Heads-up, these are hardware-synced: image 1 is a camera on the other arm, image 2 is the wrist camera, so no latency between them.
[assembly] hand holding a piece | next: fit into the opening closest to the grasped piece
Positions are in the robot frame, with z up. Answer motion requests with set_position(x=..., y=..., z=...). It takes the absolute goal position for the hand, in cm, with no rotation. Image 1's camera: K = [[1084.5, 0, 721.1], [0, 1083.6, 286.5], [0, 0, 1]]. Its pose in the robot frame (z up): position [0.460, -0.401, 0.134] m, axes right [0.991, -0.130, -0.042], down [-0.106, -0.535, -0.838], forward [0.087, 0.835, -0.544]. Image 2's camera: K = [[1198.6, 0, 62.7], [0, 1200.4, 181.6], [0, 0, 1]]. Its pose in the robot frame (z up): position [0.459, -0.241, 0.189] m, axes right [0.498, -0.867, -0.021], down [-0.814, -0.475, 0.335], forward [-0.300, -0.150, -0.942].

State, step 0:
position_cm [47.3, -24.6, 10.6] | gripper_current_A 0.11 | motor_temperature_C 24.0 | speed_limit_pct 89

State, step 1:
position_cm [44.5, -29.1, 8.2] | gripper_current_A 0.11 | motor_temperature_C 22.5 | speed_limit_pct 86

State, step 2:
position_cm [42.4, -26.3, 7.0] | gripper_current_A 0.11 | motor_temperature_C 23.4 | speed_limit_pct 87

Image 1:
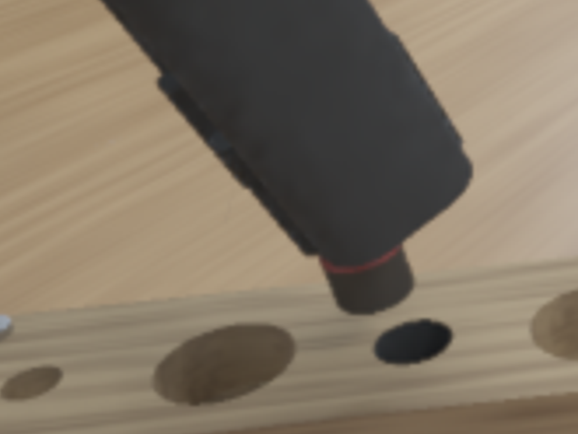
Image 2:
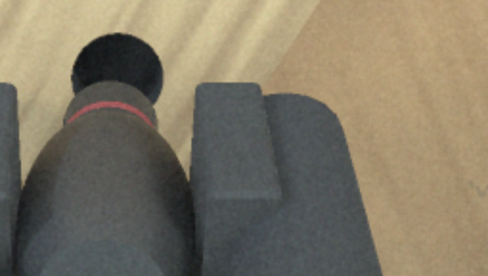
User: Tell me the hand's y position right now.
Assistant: -26.3 cm
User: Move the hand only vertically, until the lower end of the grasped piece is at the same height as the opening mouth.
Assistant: set_position(x=42.4, y=-26.3, z=6.0)
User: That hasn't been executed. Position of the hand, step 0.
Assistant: [47.3, -24.6, 10.6]
